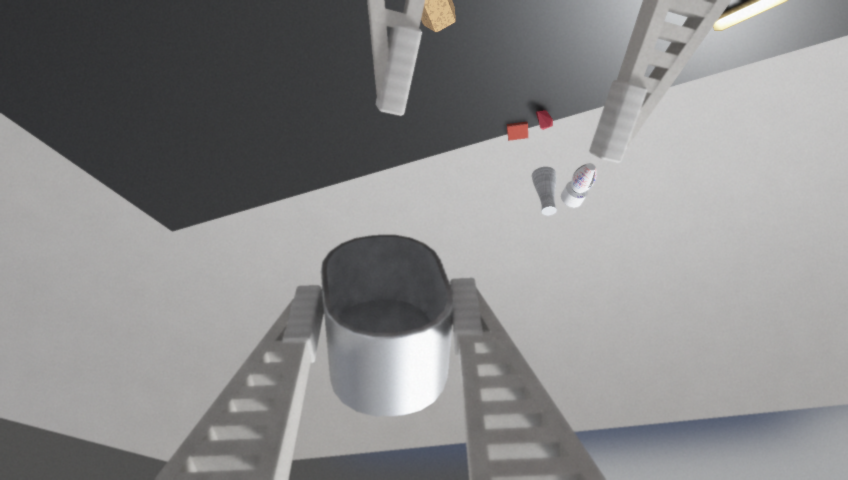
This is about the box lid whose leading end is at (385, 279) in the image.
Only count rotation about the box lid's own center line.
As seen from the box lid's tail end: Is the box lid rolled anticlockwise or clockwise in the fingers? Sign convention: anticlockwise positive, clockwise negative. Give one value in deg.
-11
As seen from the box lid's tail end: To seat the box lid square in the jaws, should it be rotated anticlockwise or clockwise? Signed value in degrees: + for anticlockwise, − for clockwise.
11
